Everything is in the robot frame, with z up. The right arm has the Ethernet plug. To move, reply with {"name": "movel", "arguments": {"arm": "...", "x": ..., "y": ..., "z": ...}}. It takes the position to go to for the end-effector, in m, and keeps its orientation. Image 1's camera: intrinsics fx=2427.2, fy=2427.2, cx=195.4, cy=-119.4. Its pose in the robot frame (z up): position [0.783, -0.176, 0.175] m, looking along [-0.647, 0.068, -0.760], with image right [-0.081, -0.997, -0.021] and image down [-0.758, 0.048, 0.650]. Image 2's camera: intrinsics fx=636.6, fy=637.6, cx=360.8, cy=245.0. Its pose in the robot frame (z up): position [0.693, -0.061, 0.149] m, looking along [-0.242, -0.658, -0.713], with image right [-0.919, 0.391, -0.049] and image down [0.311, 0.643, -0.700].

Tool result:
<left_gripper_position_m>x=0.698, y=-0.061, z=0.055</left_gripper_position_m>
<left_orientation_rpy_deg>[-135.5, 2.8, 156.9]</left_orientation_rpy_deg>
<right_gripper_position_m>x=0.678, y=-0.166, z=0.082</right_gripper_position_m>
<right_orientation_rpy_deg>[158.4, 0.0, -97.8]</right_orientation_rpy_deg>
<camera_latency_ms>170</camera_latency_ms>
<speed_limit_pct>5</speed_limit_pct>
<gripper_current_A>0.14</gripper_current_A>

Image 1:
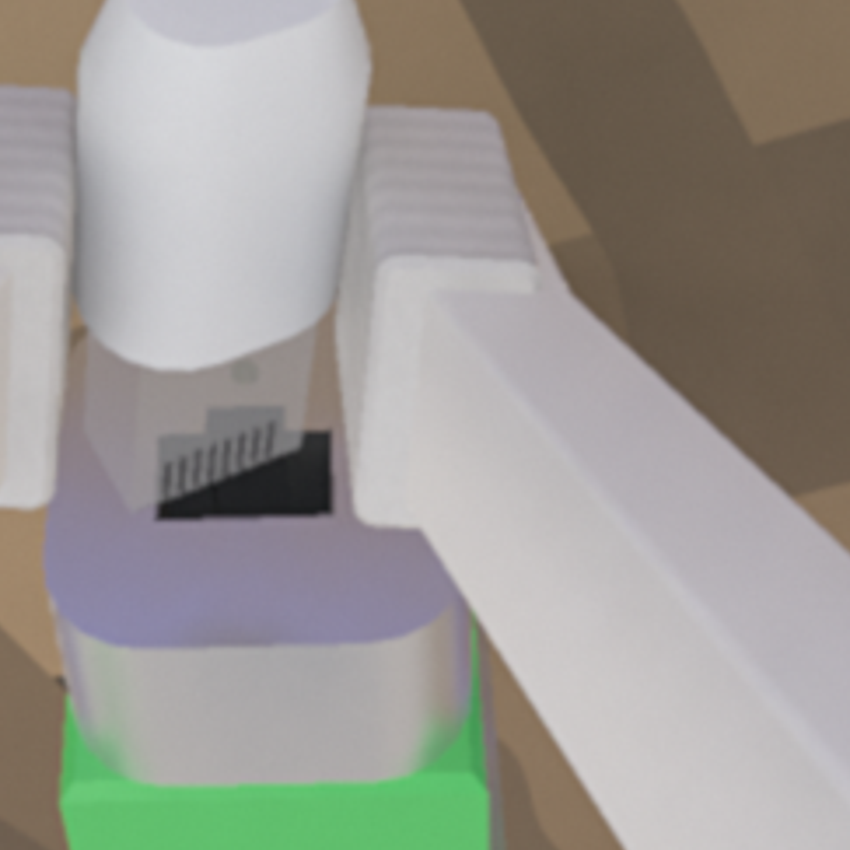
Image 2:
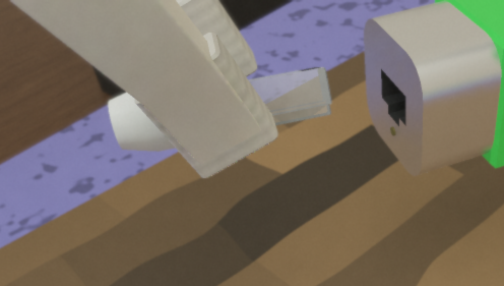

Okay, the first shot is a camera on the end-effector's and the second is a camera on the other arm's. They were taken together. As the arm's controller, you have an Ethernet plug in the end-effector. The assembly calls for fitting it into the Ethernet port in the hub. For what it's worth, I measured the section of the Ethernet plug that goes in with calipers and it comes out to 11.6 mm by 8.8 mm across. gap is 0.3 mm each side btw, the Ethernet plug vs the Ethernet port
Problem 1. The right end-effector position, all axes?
x=0.678, y=-0.166, z=0.082
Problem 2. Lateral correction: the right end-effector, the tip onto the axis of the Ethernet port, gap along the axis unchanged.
{"name": "movel", "arguments": {"arm": "right", "x": 0.678, "y": -0.168, "z": 0.073}}
